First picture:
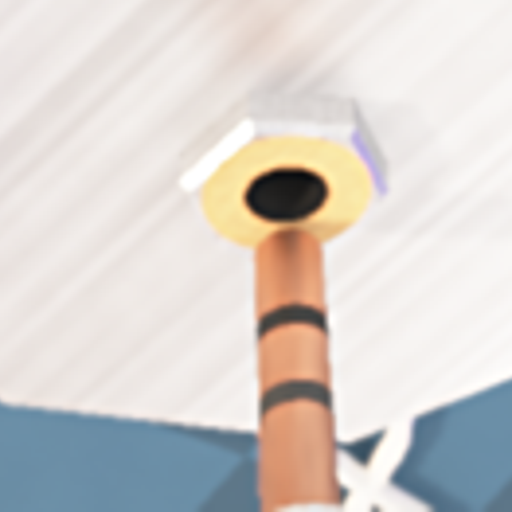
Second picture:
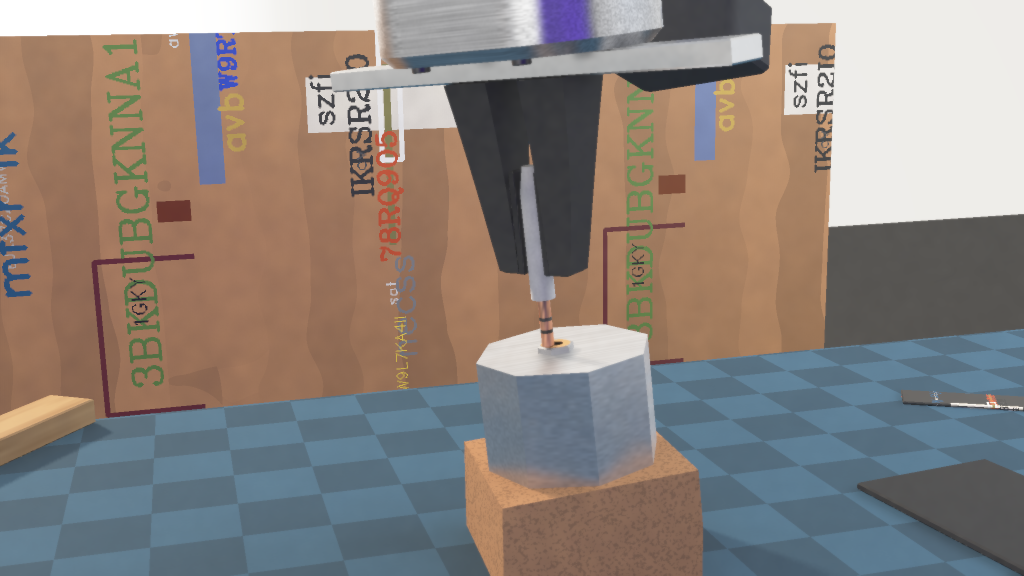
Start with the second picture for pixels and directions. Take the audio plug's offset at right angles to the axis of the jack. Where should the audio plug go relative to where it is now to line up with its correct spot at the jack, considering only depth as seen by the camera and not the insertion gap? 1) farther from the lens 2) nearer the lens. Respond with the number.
1

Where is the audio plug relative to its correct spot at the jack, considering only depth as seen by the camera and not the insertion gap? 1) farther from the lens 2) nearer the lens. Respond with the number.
2

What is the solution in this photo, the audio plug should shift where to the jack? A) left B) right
B

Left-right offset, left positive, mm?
2.1 mm
